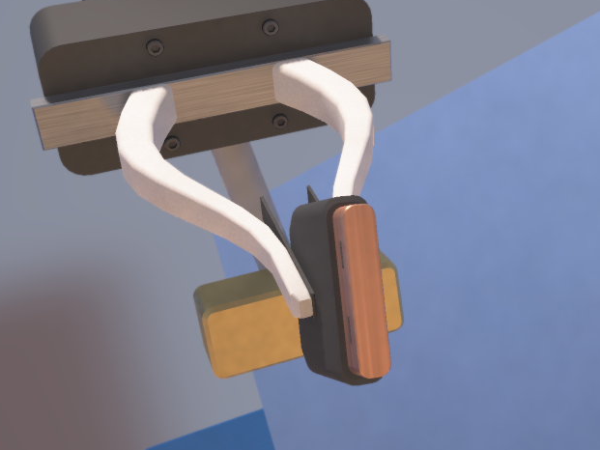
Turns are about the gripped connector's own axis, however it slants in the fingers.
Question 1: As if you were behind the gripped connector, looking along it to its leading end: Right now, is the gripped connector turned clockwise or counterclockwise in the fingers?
counterclockwise
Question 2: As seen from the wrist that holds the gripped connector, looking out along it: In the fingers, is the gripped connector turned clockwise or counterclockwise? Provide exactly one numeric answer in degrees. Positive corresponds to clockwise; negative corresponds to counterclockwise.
-8
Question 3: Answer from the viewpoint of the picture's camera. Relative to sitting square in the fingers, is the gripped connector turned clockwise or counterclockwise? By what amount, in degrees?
8 deg clockwise
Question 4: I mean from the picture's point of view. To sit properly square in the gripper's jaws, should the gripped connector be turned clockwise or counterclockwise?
counterclockwise
